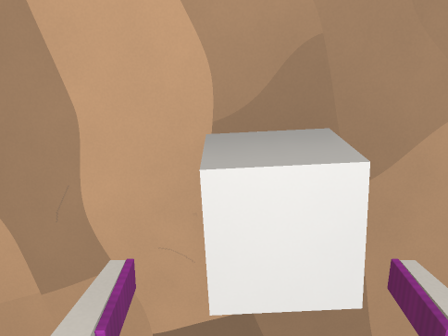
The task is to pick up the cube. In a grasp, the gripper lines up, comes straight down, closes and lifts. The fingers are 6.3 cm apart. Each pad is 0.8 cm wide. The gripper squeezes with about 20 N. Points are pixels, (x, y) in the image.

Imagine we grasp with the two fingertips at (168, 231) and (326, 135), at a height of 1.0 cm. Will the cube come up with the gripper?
No.
